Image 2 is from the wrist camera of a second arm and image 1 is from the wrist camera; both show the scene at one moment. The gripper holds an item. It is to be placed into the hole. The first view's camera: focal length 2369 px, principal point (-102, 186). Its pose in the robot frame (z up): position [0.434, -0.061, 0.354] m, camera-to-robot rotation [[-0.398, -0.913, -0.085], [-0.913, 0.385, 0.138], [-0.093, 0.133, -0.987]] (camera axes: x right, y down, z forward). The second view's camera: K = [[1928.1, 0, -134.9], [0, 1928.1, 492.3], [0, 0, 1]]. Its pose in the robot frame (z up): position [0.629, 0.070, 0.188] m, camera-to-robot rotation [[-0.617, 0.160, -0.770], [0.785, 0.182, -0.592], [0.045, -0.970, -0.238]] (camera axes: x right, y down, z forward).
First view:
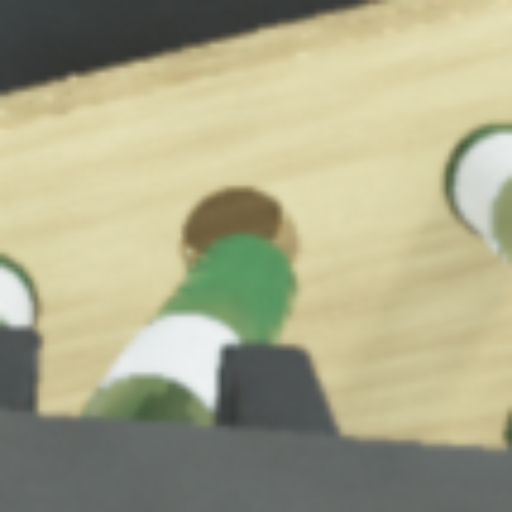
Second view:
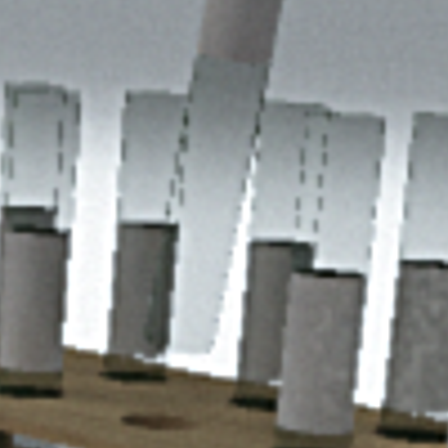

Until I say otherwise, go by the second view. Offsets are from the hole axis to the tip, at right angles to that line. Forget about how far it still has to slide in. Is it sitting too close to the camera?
No
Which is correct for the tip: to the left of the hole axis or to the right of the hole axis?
right
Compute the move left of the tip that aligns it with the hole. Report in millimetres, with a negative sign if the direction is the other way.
1.5
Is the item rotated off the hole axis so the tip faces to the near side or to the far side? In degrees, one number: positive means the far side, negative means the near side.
6.8
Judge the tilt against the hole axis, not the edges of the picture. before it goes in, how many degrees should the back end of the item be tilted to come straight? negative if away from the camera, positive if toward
-6.8°
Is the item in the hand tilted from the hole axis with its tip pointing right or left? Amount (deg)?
left, 5.7°
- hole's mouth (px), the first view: (239, 244)
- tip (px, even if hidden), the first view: (244, 285)
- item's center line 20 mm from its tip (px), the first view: (218, 329)
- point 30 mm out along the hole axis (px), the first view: (257, 303)
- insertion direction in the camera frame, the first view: [0.09, -0.13, 0.99]
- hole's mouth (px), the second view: (160, 422)
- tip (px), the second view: (178, 345)
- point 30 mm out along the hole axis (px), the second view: (178, 203)
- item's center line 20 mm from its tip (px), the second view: (205, 202)
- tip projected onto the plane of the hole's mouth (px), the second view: (171, 421)
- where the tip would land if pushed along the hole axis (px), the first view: (238, 265)
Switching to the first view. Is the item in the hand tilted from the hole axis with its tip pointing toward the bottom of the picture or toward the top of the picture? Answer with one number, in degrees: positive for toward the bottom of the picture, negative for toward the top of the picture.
-0.4
